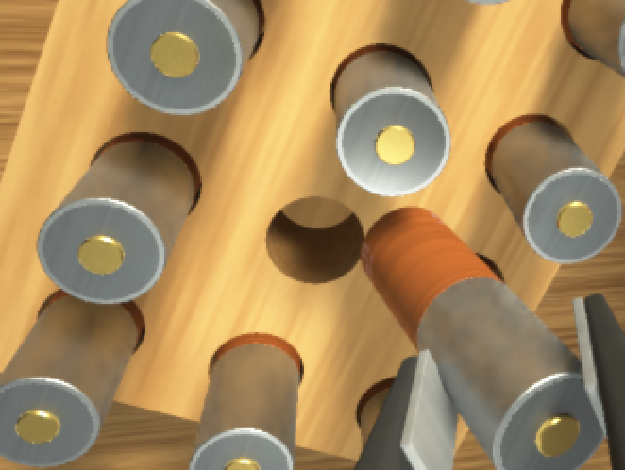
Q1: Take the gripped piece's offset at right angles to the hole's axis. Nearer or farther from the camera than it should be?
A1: nearer
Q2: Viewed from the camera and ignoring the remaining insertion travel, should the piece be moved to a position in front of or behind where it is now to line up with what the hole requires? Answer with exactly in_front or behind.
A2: behind
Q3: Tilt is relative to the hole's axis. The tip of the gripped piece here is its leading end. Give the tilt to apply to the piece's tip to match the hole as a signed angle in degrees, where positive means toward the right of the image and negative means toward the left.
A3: +14°
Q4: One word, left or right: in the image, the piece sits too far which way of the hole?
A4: right
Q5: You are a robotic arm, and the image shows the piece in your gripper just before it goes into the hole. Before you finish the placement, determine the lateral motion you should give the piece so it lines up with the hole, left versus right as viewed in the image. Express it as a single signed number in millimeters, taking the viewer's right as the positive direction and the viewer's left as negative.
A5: -20.2 mm
